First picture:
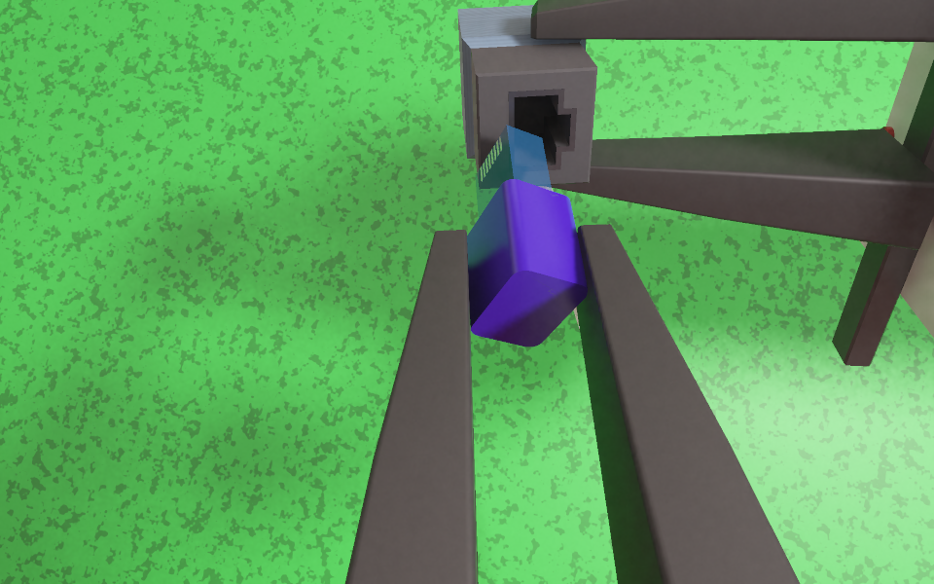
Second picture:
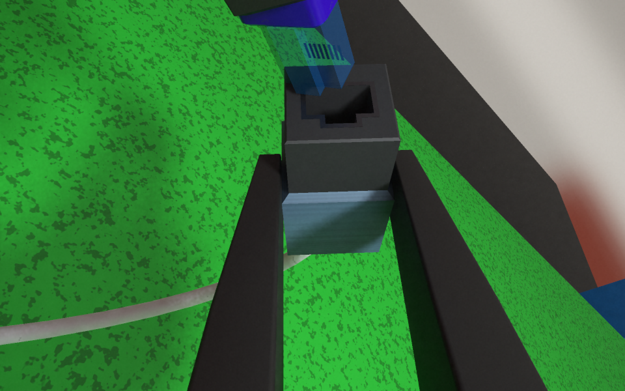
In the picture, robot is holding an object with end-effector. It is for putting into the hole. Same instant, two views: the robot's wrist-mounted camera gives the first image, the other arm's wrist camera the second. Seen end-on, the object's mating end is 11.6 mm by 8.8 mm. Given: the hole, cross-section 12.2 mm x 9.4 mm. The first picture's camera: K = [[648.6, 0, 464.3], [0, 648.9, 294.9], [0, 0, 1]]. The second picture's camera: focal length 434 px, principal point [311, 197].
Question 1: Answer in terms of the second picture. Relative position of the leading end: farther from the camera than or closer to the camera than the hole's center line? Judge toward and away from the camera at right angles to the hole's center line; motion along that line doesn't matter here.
Farther
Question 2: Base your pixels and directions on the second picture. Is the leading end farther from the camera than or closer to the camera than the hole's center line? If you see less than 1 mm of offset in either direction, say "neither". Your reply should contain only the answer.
Farther
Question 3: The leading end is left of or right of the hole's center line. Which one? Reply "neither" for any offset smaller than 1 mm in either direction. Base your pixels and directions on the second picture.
Left
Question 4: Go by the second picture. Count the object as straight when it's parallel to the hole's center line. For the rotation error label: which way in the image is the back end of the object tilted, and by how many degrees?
Left, 17°
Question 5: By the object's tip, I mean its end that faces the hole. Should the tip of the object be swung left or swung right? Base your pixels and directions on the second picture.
It should be swung left.
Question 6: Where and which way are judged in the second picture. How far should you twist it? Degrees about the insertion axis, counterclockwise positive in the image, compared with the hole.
+27
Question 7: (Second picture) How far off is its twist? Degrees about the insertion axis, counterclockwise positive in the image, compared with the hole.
-27
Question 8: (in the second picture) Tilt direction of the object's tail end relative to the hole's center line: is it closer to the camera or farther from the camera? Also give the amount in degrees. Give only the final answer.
Closer, 1°
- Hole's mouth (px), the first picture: [535, 132]
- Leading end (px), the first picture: [507, 156]
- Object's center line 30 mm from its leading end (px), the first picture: [525, 296]
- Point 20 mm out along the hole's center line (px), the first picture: [553, 183]
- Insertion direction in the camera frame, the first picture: [-0.04, -0.57, 0.82]
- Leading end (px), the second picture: [320, 73]
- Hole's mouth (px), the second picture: [338, 99]
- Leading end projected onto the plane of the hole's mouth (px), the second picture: [320, 81]
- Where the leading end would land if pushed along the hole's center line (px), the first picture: [506, 152]
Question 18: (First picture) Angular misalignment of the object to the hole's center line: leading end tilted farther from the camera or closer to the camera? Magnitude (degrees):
Closer, 16°
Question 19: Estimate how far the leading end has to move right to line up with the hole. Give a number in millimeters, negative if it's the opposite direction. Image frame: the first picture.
6
